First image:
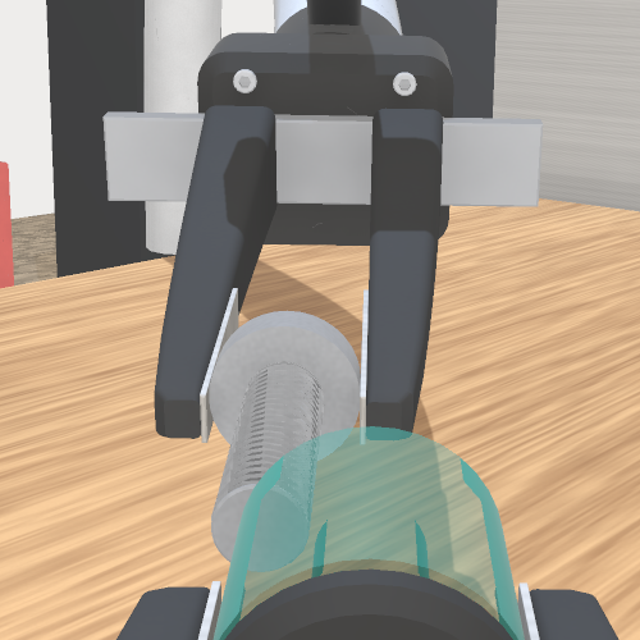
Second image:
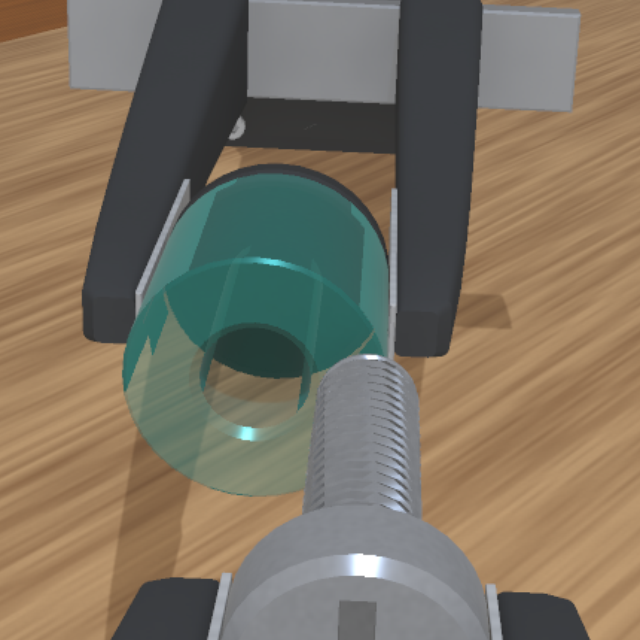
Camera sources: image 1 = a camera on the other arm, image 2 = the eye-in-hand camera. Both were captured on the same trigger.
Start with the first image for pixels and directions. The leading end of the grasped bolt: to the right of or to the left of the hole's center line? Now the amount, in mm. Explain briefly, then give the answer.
Tip at [259, 530], hole at [370, 548]
Gap along the axis ≈ 2.9 mm
Pushed straight in, it lands at [256, 544]
Its miss has a component of 114.0 px left
Scale that way ≈ 10.34 px/mm
Offset = 114.0 / 10.34 = 11.0 mm
Answer: Left, 11.0 mm
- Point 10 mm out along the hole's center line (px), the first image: [371, 502]
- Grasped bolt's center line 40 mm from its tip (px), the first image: [287, 384]
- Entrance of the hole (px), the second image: [254, 382]
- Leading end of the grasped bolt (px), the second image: [367, 398]
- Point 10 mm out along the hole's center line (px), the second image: [244, 431]
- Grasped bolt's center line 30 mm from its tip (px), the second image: [359, 576]
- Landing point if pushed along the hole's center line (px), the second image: [367, 384]
